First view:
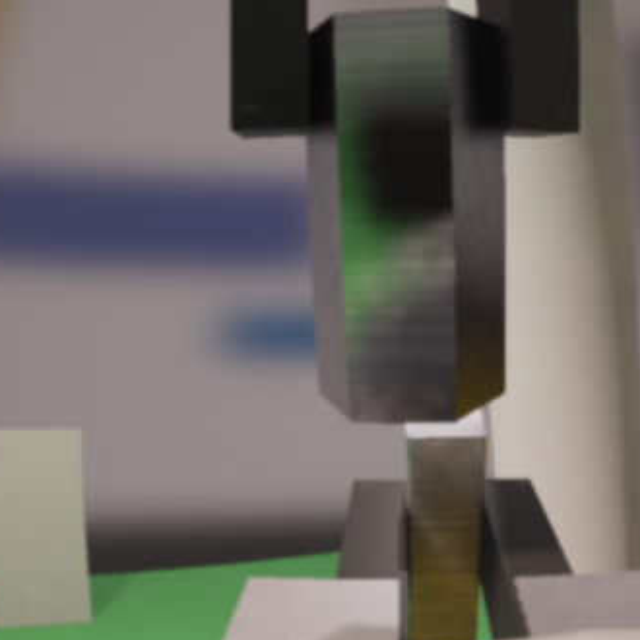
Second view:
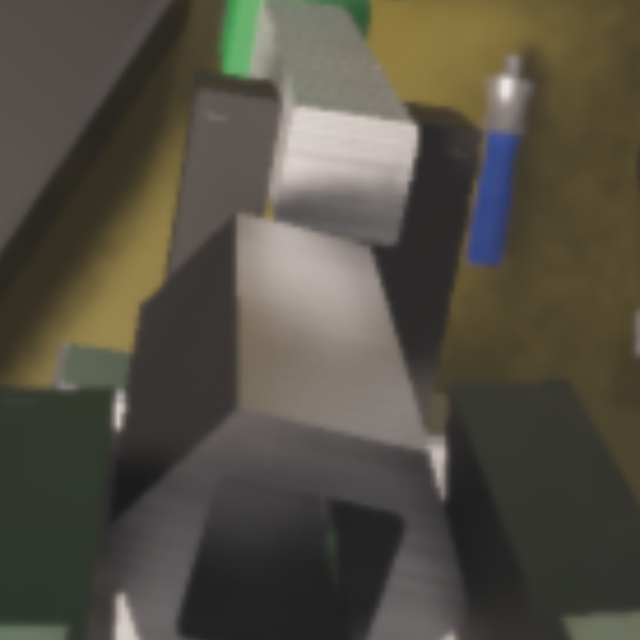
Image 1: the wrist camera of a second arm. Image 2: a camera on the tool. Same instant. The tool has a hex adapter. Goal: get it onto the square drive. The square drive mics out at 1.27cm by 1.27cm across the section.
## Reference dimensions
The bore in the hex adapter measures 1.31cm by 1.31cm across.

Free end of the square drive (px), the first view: [444, 421]
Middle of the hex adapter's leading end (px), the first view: [411, 395]
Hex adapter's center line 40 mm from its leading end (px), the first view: [402, 98]
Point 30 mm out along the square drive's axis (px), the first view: [446, 236]
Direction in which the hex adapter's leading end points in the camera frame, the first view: [0.03, 0.96, 0.27]
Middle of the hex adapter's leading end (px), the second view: [271, 337]
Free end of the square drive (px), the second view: [346, 177]
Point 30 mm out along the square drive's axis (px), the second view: [379, 270]
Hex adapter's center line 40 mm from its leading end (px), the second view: [284, 518]
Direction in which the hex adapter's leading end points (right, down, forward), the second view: [0.01, -0.20, 0.98]
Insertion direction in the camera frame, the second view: [-0.01, -0.22, 0.98]
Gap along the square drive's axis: 9.5 mm
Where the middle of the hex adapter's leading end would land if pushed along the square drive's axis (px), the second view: [267, 304]
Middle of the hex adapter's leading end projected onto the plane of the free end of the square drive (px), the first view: [411, 458]
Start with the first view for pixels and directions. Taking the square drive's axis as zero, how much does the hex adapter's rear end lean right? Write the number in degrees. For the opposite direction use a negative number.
-1.3
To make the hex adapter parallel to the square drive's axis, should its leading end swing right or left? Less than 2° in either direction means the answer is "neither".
neither
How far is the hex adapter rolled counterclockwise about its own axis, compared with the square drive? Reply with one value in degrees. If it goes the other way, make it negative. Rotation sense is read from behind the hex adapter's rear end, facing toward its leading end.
-5.7
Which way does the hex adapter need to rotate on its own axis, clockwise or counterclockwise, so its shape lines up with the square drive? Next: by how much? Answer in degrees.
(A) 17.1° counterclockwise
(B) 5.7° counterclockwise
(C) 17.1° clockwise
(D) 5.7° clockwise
B
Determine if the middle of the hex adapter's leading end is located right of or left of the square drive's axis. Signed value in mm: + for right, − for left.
-5.0
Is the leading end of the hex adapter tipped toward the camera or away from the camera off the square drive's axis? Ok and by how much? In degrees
Toward, 0.7°
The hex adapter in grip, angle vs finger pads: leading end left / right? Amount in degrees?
Right, 1.2°
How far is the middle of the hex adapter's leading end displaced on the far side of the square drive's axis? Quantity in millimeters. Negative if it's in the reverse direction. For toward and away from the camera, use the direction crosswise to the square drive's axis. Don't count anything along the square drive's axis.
-14.6
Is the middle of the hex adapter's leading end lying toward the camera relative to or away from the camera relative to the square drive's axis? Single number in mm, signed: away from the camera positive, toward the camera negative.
-14.6
